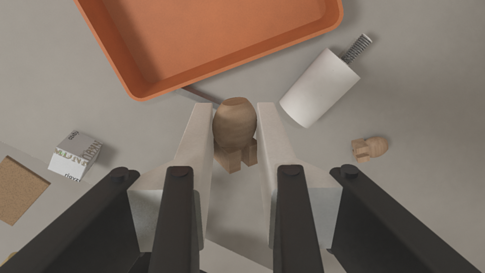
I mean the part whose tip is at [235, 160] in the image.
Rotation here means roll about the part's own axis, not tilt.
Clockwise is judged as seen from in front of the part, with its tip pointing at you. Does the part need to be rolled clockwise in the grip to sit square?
No
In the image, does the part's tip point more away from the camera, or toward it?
Away
